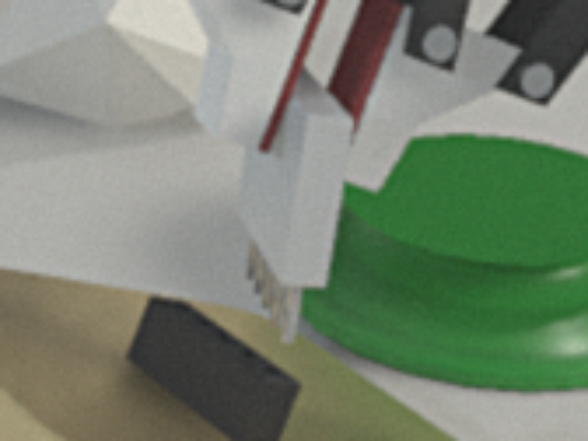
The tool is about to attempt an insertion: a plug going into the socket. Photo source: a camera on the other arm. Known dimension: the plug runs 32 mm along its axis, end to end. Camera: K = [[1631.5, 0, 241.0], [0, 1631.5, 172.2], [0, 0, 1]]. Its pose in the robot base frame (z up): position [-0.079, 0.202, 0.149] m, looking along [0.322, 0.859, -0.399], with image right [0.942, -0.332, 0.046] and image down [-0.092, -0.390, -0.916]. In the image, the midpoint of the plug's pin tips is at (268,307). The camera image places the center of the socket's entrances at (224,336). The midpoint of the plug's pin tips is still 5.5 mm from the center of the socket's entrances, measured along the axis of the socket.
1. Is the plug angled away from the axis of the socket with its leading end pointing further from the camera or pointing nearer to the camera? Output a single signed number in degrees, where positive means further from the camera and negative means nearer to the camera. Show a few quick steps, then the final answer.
If it were straight, the plug would be seen about 78° from end-on
It's seen about 67° from end-on
Its tail end leans 78 - 67 = 11° nearer to the camera, so its leading end points further from the camera
Final answer: 11
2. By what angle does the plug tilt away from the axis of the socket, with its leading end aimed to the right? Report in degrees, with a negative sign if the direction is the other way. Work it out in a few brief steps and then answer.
Leading end at (268,307)
30 mm back along its center line: (301,101)
If it were straight, that would be at (348,106)
The difference has a component of 45.2 px to the left
At about 7.44 px/mm, that's 45.2 / 7.44 = 6.1 mm
Its tail end leans asin(6.1 / 30) = 12° that way, so its leading end points to the right
Final answer: 12
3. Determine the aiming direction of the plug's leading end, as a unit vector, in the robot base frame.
[-0.12, -0.04, -0.99]
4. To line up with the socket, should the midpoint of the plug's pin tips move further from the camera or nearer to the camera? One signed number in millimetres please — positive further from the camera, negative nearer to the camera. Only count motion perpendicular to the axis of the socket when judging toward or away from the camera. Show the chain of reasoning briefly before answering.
Leading end at (268,307), socket at (224,336)
Gap along the axis ≈ 5.5 mm
Pushed straight in, it lands at (253,343)
Its miss has a component of 5.0 px further from the camera
Scale that way ≈ 1.72 px/mm
Offset = 5.0 / 1.72 = 2.9 mm
Final answer: -2.9
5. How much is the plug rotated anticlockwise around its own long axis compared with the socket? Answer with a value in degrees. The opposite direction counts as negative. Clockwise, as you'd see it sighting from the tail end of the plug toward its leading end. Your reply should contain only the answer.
-24
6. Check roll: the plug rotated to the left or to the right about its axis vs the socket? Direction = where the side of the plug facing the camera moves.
left
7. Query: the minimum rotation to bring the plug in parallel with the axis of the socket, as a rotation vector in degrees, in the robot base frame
[-4, 16, 0]
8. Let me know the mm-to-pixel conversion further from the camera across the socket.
1.7
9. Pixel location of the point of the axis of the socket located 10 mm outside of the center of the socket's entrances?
(250,270)
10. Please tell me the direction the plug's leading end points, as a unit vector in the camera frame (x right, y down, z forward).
[-0.14, 0.94, 0.32]
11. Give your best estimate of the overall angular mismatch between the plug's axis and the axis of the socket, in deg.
16
